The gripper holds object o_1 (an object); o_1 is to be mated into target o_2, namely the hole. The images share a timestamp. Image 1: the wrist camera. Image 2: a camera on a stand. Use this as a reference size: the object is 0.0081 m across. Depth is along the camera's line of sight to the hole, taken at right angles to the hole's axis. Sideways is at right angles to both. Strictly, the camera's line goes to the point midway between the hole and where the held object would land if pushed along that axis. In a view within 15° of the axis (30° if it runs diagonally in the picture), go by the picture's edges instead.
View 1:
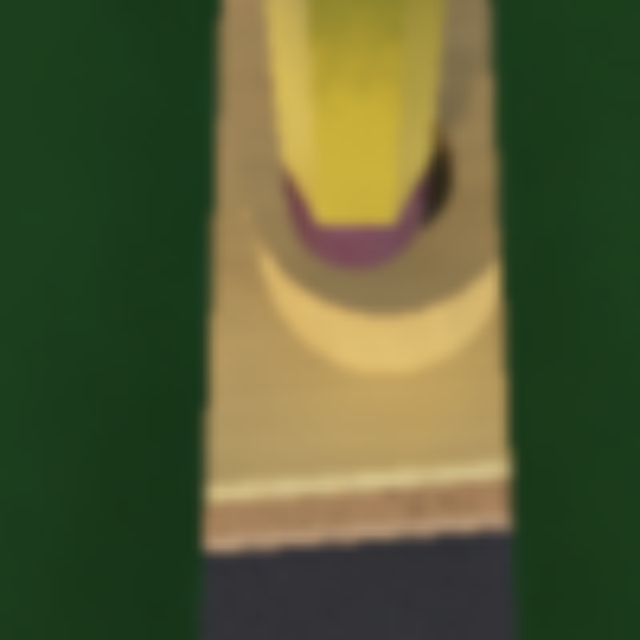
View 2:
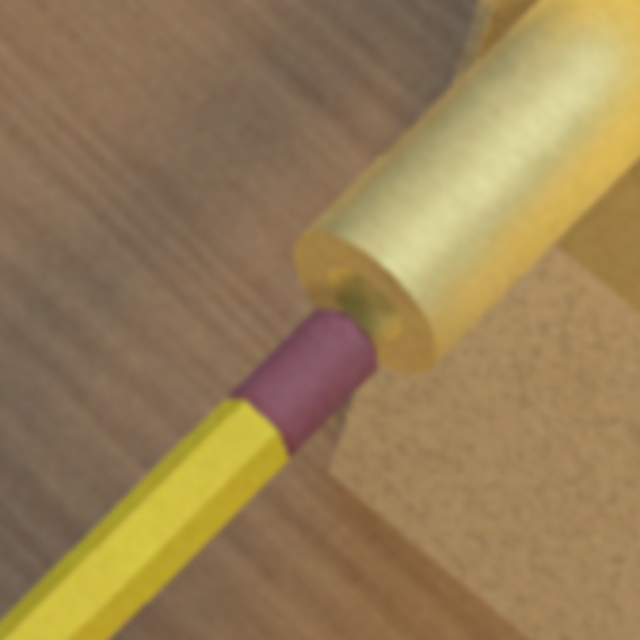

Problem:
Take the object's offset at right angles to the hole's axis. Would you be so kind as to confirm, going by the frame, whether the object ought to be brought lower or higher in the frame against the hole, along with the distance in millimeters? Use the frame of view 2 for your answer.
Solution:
Higher, 1.2 mm
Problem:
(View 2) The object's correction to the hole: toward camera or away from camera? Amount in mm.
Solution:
Away from camera, 2.8 mm.
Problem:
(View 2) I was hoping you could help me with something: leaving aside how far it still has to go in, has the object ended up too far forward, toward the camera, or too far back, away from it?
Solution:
forward
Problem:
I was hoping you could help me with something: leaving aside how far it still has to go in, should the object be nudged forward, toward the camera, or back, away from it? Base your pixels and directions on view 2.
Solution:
back
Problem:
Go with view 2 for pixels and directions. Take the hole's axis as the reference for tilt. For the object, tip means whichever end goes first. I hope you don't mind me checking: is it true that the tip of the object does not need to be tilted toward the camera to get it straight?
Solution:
Yes
